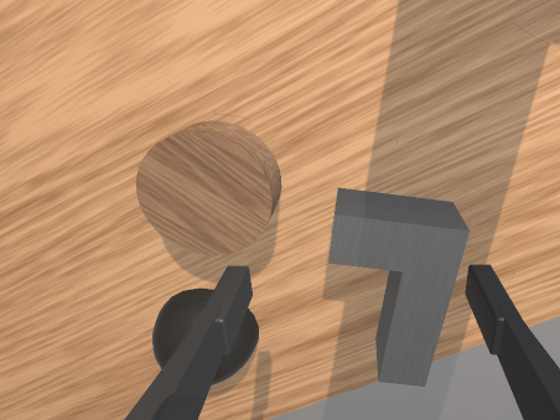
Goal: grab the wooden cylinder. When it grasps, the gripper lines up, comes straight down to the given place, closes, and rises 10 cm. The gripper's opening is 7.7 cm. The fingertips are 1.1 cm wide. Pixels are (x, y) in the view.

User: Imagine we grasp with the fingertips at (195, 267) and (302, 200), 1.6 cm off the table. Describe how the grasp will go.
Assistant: A finger catches its edge, and pushes it aside.
